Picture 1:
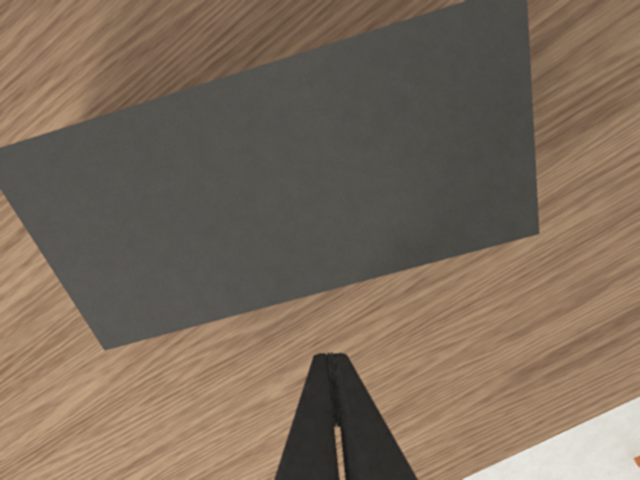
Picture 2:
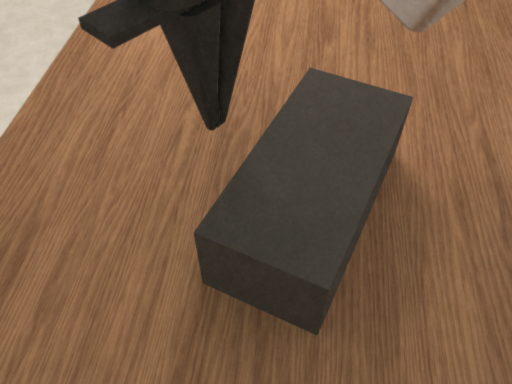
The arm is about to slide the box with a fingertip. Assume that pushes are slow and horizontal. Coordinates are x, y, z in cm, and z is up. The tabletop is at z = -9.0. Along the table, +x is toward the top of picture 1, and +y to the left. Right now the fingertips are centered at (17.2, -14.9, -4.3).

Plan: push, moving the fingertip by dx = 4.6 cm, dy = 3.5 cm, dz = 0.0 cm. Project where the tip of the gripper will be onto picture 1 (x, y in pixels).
(231, 254)

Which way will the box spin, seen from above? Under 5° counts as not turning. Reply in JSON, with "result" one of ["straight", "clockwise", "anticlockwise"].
{"result": "clockwise"}
